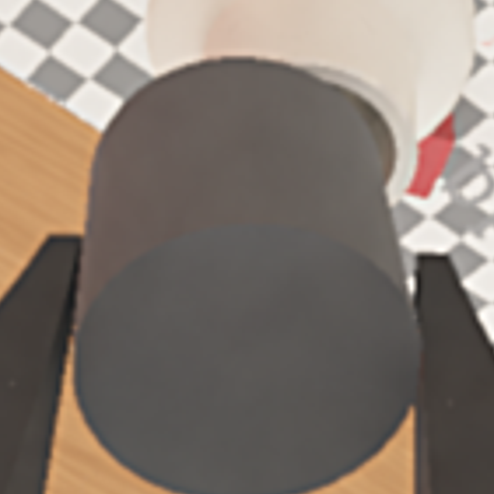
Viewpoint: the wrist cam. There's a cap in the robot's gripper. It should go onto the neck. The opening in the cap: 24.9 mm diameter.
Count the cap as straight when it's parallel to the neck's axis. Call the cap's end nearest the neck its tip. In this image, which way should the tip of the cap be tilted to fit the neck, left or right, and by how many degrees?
Right, 5 degrees
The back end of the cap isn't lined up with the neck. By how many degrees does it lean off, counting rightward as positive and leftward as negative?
+5°
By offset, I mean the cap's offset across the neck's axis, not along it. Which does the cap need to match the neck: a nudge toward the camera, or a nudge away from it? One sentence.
It needs a nudge toward the camera.
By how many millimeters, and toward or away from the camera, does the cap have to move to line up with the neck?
2 mm toward the camera.
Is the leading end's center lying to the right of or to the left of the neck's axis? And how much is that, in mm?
Left, 6 mm
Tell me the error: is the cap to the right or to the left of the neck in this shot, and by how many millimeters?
To the left, 6 millimeters
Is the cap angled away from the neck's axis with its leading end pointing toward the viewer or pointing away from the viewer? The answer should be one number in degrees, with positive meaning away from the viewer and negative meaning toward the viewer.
10
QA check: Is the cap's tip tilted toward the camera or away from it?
The tip is tilted 10° away from the camera.
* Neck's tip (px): (303, 154)
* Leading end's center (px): (237, 187)
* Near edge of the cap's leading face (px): (244, 54)
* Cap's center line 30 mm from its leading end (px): (249, 364)
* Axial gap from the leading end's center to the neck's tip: 4 mm
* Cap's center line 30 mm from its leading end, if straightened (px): (213, 408)
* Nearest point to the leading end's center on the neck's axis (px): (302, 179)
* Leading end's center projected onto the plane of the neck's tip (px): (240, 163)
